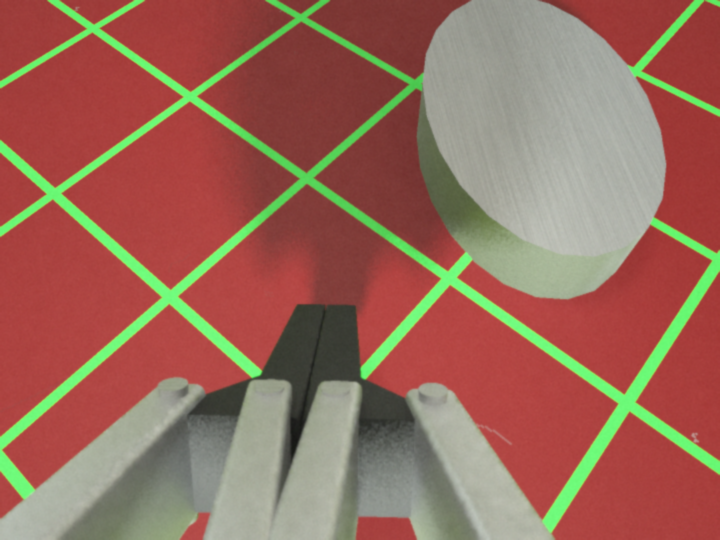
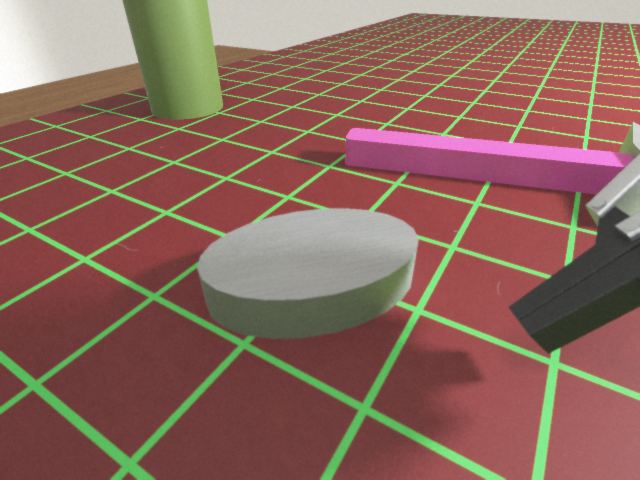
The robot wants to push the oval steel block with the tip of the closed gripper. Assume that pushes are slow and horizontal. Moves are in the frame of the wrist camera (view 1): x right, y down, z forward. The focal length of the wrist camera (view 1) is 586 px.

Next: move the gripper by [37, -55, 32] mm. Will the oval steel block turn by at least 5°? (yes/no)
yes

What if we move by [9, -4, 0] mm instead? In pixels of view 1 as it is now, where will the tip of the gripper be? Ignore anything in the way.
[364, 322]
